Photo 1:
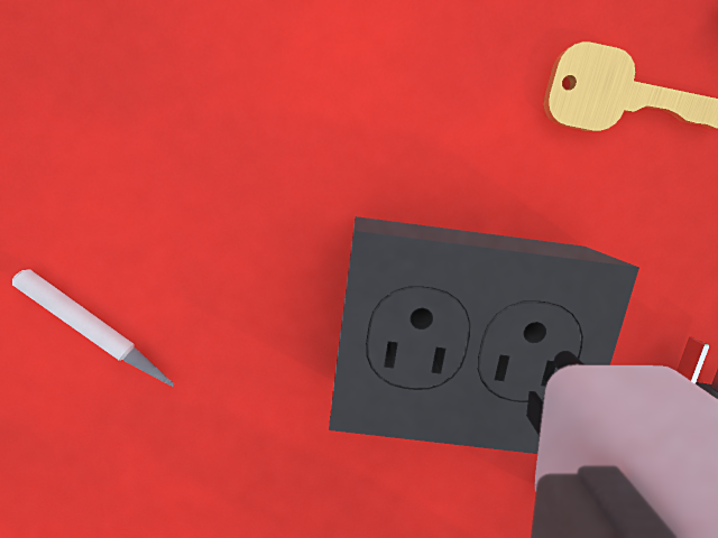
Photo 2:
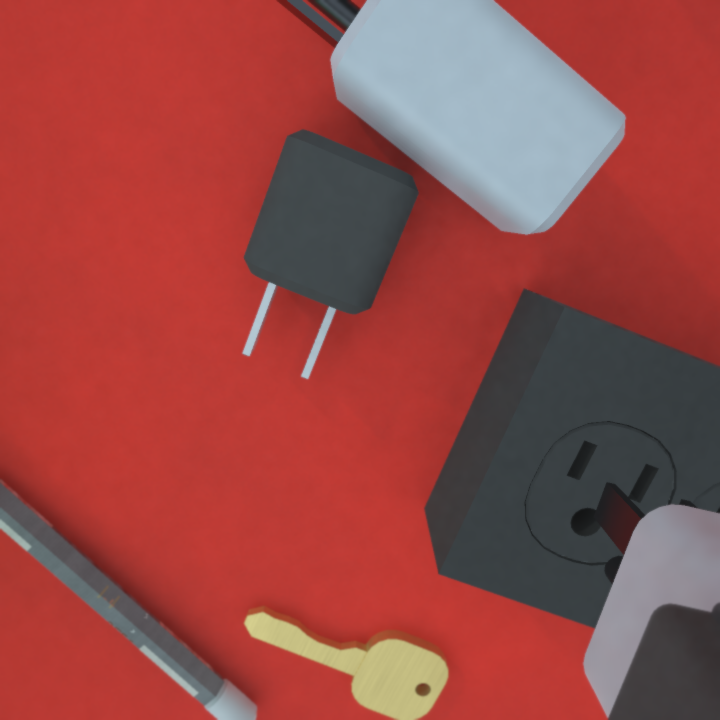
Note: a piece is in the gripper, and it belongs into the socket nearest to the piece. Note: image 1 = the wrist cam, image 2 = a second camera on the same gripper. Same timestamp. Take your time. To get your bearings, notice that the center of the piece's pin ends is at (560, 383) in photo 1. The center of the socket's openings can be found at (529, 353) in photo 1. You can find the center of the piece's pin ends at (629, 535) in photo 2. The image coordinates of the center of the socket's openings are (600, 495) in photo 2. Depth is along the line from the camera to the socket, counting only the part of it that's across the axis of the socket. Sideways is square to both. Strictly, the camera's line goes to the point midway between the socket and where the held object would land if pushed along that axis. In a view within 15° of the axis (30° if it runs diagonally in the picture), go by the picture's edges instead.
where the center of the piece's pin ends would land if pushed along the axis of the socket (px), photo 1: (534, 353)
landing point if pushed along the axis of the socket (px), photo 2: (594, 493)

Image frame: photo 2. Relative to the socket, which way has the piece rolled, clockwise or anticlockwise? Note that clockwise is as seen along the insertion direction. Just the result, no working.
anticlockwise

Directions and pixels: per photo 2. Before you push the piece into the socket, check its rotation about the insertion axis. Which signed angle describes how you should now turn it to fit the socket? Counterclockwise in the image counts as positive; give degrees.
-7°
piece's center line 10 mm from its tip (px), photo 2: (660, 571)
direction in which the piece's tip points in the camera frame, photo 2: [-0.02, -0.24, 0.97]
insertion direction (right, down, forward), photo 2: [0.00, -0.24, 0.97]
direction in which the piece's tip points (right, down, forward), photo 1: [0.02, -0.25, 0.97]

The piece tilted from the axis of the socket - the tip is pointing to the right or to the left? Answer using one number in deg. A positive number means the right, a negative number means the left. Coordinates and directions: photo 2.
0
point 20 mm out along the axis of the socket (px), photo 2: (649, 554)
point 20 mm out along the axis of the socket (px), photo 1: (565, 393)

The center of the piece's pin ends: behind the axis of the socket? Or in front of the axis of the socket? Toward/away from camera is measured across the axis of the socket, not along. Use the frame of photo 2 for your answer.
in front

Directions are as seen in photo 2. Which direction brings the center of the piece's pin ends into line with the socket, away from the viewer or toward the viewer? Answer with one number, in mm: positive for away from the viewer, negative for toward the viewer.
1.1
